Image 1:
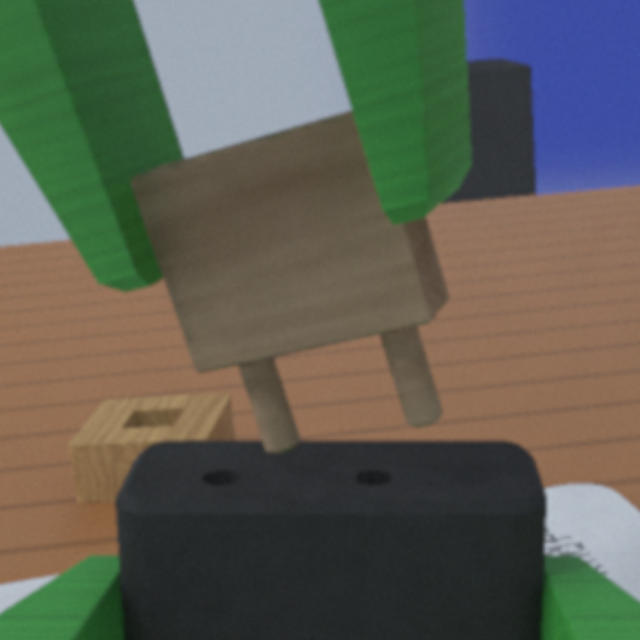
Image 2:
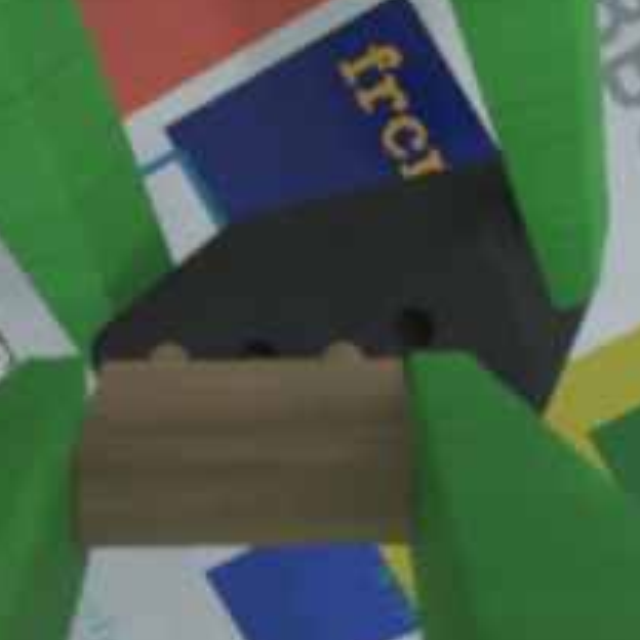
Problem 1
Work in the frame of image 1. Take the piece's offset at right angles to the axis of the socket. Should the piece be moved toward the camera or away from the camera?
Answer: away from the camera
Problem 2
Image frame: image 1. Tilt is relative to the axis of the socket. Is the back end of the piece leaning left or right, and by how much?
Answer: Left, 17°
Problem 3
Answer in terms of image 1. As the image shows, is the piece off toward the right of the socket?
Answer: Yes
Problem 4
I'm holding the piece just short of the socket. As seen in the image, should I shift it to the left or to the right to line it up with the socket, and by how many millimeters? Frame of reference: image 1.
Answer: To the left, 6.2 mm
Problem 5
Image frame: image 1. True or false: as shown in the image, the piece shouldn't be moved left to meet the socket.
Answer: False
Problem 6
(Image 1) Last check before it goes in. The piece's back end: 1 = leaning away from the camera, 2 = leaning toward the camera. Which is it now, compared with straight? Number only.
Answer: 1
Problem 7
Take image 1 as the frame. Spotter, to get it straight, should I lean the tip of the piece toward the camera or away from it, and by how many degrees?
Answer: Away from the camera, 4°
